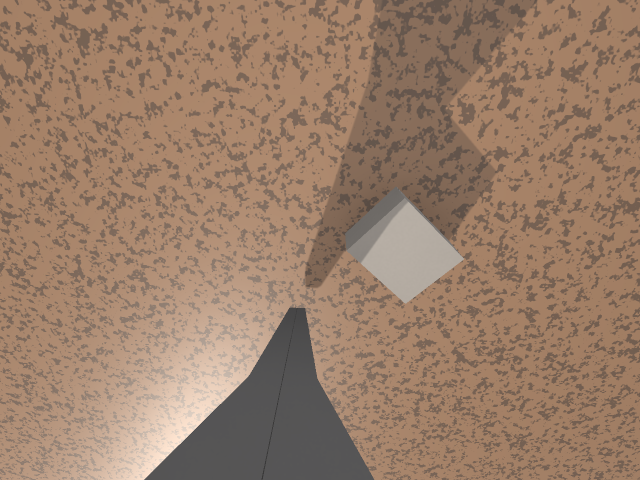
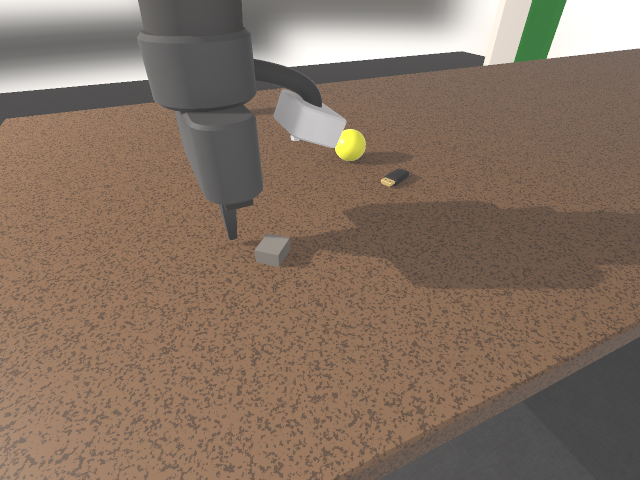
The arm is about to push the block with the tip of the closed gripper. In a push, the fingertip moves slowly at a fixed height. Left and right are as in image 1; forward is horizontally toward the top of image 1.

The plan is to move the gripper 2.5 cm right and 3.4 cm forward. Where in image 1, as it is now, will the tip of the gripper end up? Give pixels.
(379, 220)

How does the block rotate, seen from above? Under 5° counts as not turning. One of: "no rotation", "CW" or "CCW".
CW
